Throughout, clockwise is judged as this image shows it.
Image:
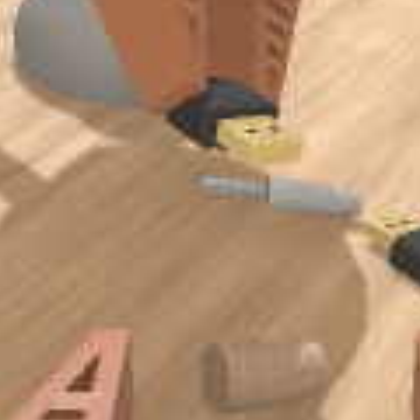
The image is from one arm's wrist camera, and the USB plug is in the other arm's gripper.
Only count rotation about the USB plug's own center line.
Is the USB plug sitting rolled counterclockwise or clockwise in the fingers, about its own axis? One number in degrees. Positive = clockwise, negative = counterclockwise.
-28
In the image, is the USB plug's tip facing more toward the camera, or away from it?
toward
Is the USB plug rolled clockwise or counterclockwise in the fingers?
counterclockwise
